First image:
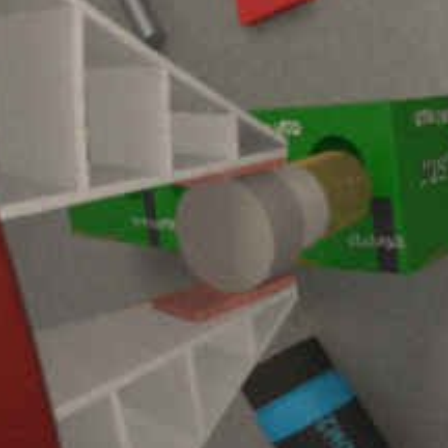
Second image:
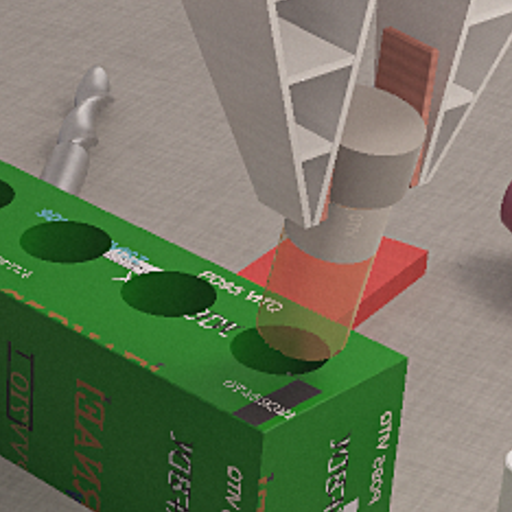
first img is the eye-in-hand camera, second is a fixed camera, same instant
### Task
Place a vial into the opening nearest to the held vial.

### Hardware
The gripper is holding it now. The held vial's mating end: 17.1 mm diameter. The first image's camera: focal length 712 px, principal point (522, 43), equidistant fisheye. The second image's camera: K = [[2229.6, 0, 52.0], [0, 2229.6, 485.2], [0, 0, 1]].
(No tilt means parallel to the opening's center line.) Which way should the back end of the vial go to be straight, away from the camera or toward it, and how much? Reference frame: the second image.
Away from the camera, 9.2 degrees.
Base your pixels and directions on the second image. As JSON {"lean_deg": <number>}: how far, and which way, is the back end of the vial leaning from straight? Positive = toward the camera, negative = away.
{"lean_deg": 9.2}
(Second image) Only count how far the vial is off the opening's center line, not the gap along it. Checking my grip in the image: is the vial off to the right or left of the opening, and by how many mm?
Right, 3.4 mm
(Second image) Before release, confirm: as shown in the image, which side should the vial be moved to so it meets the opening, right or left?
Left
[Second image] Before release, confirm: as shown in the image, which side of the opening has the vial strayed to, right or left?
Right
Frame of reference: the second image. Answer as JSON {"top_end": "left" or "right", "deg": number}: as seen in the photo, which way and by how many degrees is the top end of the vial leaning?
{"top_end": "right", "deg": 9.3}
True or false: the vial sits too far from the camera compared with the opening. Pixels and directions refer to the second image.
False
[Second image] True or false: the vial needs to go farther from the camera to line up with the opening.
True
